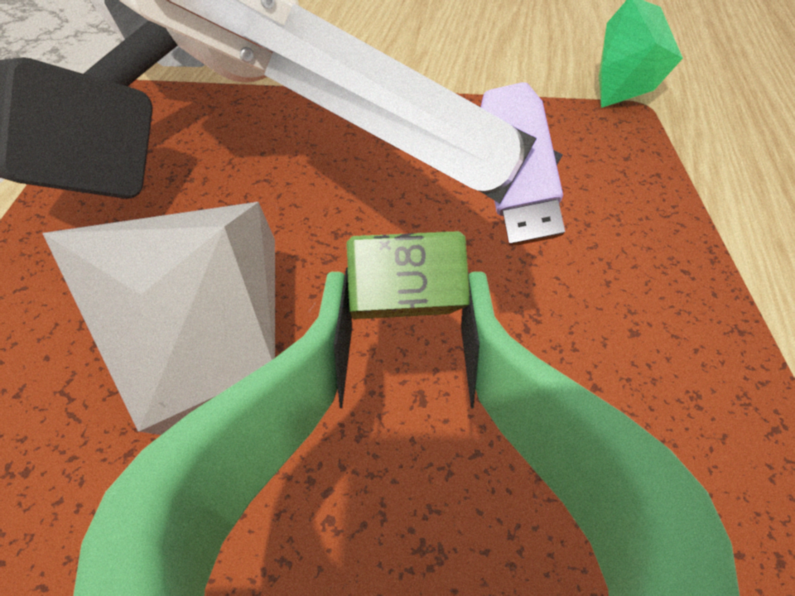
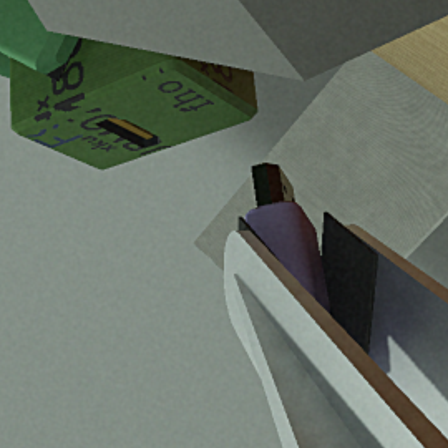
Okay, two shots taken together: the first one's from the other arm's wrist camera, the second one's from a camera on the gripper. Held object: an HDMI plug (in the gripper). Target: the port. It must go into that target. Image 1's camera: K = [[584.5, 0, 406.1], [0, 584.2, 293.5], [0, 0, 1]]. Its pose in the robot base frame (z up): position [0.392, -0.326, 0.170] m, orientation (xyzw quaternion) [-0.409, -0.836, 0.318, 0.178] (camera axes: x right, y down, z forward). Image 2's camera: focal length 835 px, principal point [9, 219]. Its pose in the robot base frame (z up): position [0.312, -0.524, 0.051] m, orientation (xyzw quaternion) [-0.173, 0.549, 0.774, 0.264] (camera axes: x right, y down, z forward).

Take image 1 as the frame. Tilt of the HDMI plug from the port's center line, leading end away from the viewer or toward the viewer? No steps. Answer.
toward

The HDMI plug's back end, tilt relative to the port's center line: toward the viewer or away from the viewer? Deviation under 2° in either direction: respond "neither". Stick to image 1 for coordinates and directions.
away

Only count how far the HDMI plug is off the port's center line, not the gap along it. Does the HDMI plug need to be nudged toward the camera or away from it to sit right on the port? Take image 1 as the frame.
Toward it

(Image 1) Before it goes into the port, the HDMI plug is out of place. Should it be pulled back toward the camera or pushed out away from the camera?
Pulled back

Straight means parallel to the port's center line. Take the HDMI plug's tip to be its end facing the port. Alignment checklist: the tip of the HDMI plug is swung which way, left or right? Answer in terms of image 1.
right

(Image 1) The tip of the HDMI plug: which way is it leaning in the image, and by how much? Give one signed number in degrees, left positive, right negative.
-6.6°

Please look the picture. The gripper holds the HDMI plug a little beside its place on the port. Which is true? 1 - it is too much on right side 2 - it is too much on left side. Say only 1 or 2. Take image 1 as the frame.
1

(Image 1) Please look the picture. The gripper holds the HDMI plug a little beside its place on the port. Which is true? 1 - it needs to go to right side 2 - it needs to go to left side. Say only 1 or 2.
2

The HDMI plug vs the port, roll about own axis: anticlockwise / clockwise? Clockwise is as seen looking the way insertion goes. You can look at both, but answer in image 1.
clockwise

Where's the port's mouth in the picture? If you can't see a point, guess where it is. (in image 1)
[409, 245]

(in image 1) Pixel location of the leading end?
[536, 240]

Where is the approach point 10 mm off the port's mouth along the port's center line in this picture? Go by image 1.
[407, 203]

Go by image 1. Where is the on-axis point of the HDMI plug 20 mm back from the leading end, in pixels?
[521, 167]

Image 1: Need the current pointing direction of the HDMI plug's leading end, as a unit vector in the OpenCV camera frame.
[0.16, 0.97, -0.16]

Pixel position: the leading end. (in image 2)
[273, 178]

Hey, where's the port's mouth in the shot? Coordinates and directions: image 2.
[131, 132]

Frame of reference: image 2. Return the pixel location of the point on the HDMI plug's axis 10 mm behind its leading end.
[281, 226]

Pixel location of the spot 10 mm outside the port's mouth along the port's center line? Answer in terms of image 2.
[135, 188]

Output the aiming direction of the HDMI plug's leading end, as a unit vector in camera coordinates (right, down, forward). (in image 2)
[0.00, -0.90, 0.44]

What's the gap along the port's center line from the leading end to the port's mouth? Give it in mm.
1 mm

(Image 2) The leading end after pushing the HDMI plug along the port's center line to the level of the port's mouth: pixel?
[273, 171]

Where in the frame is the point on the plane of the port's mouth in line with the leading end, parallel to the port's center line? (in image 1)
[537, 245]
